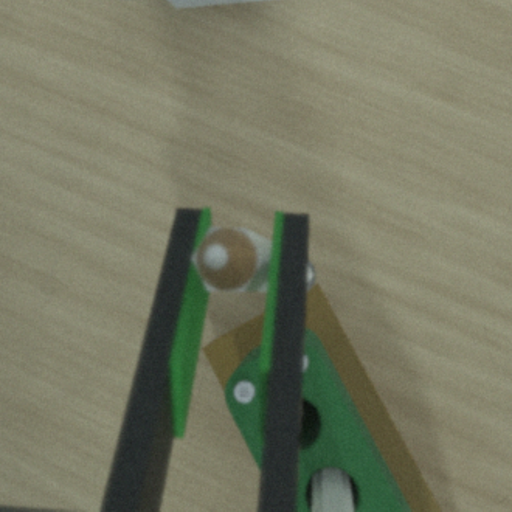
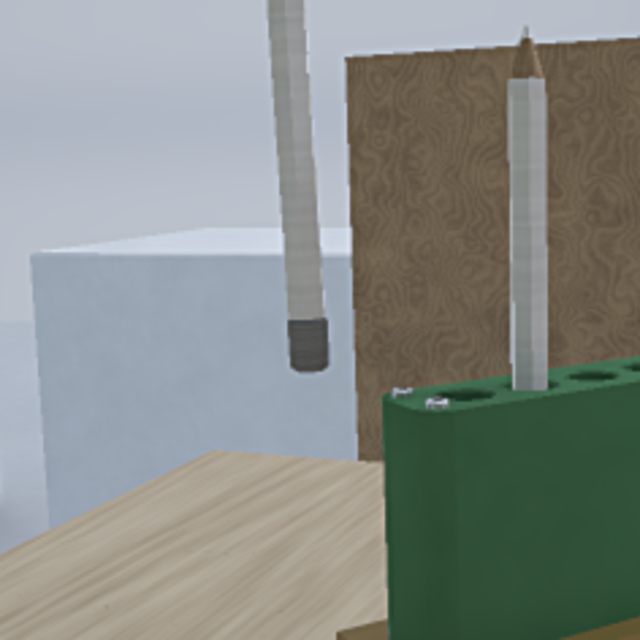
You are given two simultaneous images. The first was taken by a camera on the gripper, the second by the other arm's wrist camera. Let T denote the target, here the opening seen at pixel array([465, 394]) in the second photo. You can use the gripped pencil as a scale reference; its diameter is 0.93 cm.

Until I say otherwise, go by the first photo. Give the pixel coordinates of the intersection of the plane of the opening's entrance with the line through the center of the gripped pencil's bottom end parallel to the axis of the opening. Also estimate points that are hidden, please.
(297, 274)

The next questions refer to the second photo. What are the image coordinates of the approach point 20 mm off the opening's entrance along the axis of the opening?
(463, 308)

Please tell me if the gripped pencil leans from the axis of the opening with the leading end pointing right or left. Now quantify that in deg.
Right, 1.3°

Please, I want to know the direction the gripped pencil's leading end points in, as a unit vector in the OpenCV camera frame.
[0.06, 0.98, 0.20]

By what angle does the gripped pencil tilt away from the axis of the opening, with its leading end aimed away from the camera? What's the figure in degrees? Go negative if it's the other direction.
+3.5

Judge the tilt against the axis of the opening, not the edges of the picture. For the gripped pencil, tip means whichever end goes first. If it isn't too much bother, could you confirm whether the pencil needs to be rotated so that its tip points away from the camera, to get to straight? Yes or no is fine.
No

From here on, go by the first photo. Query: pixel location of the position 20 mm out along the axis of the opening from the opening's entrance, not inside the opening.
(292, 438)

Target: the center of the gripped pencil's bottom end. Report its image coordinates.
(297, 274)

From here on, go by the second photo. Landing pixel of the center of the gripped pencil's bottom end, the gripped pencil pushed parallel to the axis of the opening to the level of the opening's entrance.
(311, 398)

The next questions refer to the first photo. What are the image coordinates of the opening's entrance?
(294, 423)

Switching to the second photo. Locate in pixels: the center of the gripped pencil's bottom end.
(310, 369)

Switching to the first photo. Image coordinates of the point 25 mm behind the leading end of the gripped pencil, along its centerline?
(287, 272)

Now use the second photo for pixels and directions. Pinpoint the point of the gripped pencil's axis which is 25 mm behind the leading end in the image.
(303, 262)
